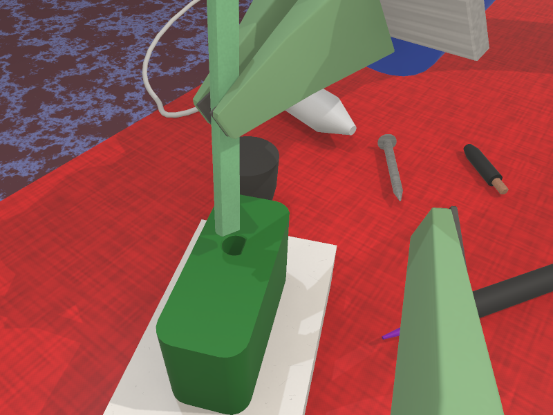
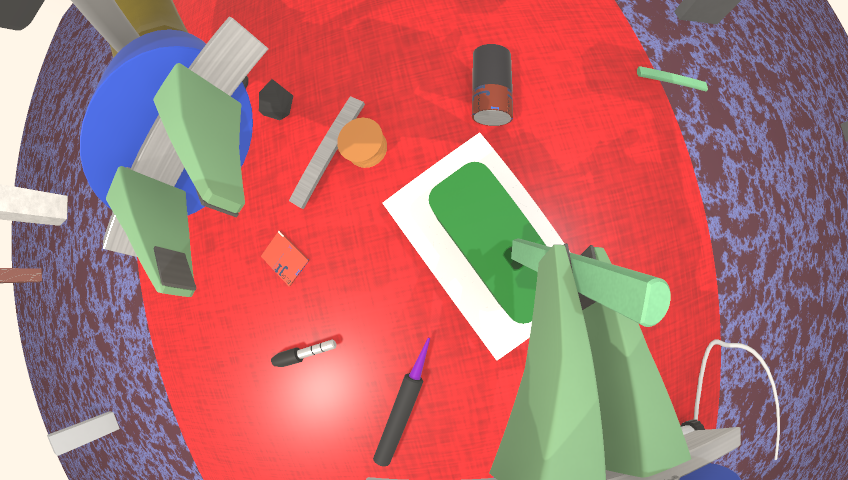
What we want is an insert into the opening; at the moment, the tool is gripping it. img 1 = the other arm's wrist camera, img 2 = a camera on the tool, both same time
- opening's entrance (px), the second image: [514, 257]
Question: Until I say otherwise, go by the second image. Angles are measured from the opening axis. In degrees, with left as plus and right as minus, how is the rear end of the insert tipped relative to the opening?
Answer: -8.0°
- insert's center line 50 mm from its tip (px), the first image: [224, 88]
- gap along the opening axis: 10 mm
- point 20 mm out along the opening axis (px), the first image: [232, 204]
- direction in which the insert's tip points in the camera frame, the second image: [-0.03, -0.09, 1.00]
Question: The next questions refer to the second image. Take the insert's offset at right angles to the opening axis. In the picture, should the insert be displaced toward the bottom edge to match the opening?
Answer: Yes
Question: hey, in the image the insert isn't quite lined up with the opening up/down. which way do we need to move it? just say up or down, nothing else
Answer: down
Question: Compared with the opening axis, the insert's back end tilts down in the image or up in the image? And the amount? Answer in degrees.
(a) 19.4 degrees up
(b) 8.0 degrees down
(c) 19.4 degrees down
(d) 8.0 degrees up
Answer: b
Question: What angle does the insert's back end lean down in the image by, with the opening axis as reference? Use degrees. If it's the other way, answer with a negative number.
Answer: +8.0
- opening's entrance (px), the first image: [235, 244]
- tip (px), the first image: [227, 230]
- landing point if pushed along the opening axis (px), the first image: [228, 249]
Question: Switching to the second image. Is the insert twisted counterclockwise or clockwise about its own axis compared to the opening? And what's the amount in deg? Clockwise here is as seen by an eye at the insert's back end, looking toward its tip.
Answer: clockwise, 39.9 degrees
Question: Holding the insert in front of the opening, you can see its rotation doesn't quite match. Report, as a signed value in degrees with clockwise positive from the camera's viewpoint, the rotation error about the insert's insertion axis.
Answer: +39.9 degrees
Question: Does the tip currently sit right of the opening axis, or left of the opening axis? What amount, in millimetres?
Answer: left, 1 mm
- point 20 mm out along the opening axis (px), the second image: [524, 258]
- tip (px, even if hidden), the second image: [517, 249]
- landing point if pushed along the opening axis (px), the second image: [513, 250]
